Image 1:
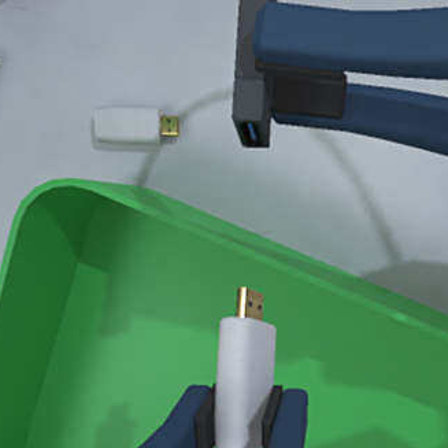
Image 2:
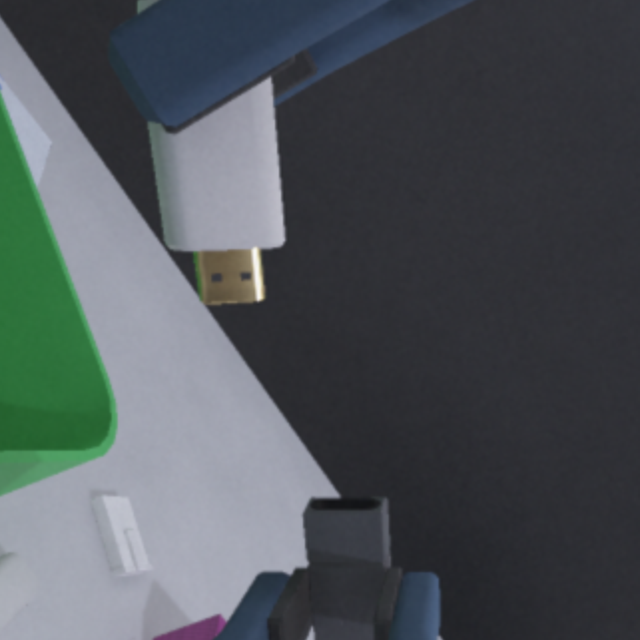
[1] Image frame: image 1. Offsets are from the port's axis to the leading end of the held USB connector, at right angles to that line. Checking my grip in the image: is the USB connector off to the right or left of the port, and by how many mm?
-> Right, 2 mm

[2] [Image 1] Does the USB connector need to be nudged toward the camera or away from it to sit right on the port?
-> Toward it

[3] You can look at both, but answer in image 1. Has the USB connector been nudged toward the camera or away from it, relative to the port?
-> Away from it

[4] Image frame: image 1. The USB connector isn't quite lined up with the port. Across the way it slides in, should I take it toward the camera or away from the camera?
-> toward
